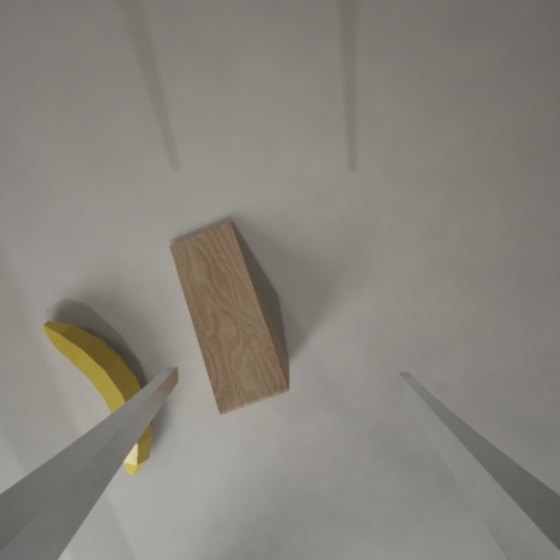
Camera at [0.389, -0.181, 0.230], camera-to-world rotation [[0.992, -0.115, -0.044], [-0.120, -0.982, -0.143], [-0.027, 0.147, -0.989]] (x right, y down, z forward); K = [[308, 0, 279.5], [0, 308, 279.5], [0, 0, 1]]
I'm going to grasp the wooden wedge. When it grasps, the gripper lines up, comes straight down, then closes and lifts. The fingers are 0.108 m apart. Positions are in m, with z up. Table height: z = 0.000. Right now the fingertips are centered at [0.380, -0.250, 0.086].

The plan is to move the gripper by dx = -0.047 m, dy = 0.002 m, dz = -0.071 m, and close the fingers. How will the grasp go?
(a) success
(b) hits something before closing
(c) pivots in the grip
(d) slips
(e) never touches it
a
